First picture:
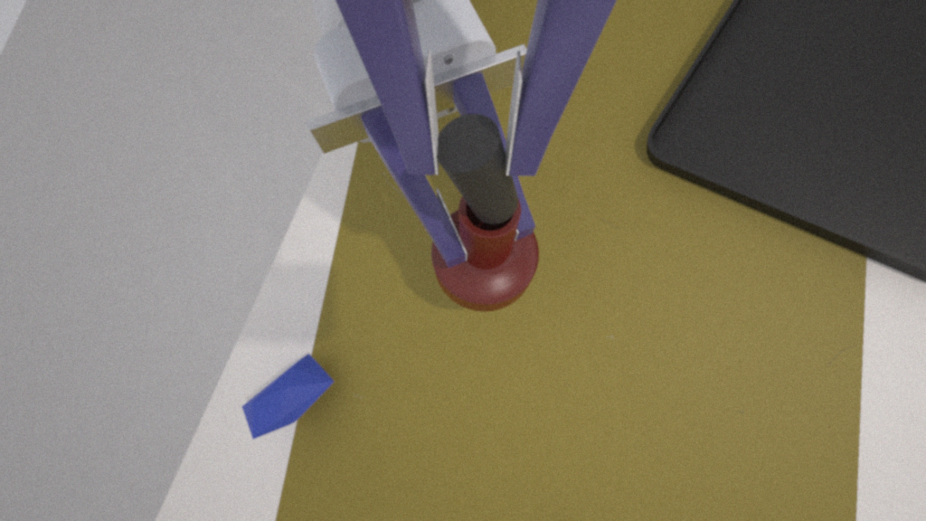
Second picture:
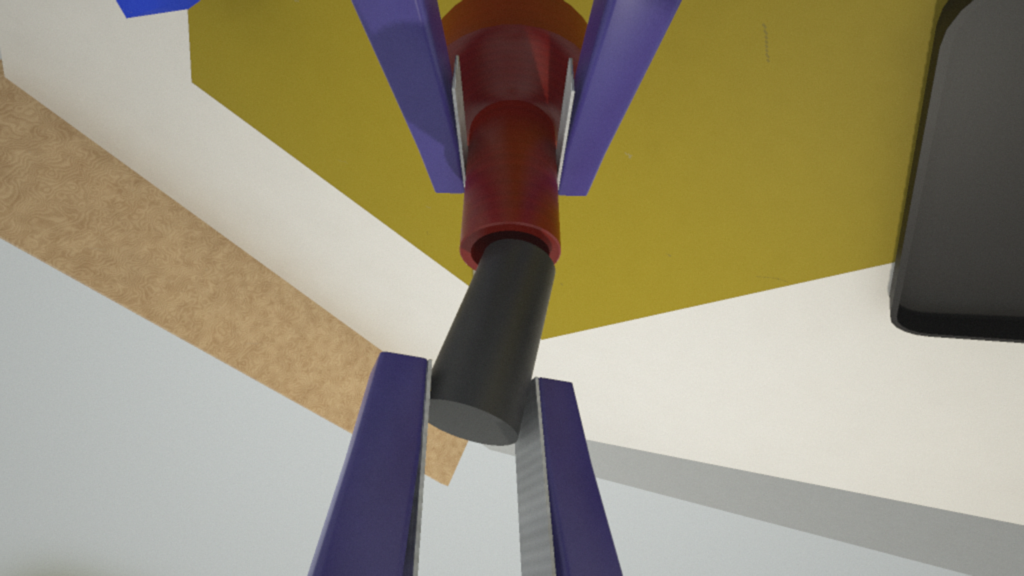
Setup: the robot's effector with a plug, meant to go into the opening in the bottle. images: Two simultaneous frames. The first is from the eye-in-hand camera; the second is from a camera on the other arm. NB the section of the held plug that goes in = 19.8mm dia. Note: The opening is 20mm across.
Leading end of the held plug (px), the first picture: (495, 202)
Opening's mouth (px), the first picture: (489, 208)
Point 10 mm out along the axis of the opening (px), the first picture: (491, 196)
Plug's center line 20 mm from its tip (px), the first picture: (483, 177)
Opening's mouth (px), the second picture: (510, 254)
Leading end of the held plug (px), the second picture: (518, 265)
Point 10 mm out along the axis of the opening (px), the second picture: (509, 288)
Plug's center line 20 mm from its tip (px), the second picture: (496, 332)
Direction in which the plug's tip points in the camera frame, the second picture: [0.26, -0.78, 0.58]
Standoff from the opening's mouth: 3 mm
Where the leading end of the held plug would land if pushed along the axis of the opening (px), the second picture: (519, 254)
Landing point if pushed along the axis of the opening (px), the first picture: (494, 206)
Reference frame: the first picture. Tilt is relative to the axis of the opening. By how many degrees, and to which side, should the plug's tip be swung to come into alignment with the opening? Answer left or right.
16 degrees, left
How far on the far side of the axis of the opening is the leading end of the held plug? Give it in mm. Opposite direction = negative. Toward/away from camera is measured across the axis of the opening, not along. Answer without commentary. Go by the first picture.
1
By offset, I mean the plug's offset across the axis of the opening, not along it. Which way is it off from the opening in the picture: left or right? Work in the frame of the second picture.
Right
